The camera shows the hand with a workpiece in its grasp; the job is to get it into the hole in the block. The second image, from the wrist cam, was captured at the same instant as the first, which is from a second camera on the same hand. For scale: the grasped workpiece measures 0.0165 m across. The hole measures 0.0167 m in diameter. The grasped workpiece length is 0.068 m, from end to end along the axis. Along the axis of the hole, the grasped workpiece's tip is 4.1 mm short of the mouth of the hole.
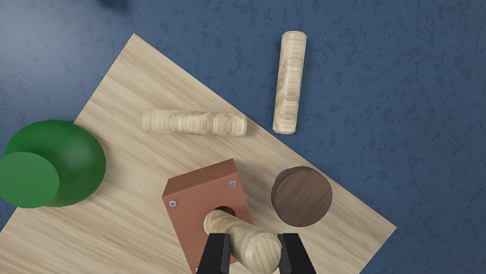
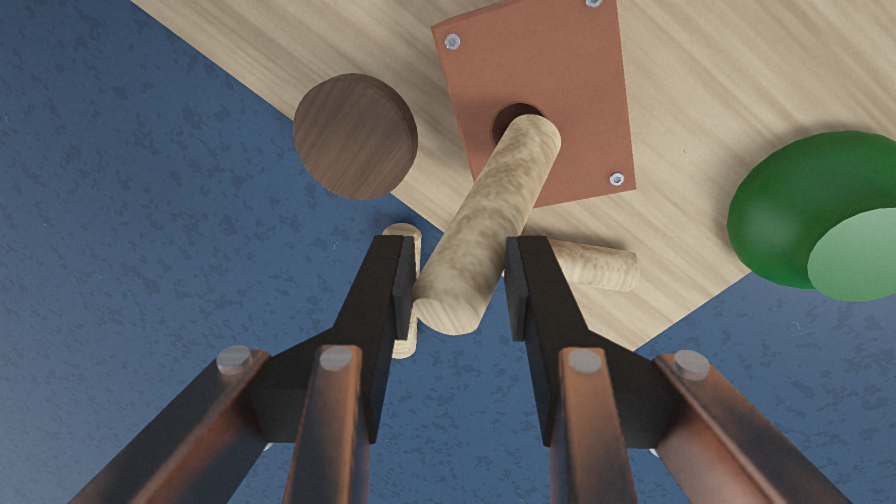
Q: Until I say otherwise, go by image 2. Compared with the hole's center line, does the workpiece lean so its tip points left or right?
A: Right

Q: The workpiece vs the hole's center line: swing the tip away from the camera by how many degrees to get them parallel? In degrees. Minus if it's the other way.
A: 19

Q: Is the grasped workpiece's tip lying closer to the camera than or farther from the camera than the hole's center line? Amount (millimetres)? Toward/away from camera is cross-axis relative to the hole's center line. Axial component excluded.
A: 0.4 mm closer

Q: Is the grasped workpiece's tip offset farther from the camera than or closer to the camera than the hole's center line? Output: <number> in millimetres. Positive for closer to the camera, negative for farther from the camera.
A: 0.4

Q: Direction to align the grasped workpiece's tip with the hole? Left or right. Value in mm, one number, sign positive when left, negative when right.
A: 4.9

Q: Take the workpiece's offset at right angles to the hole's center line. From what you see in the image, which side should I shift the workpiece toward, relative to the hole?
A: The left
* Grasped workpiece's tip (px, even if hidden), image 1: (215, 222)
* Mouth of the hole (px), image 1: (223, 218)
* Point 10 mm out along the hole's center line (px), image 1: (224, 227)
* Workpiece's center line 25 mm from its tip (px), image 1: (228, 231)
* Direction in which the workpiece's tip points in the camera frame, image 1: [-0.39, 0.13, 0.91]
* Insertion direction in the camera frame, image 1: [-0.15, -0.20, 0.97]
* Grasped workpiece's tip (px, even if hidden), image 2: (535, 135)
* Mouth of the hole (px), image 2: (519, 131)
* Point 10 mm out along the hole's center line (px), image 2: (517, 141)
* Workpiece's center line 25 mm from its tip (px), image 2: (507, 188)
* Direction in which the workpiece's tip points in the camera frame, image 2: [0.41, -0.71, 0.58]
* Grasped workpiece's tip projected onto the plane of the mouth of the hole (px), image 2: (535, 131)
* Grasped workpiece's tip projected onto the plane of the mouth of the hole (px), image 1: (215, 219)
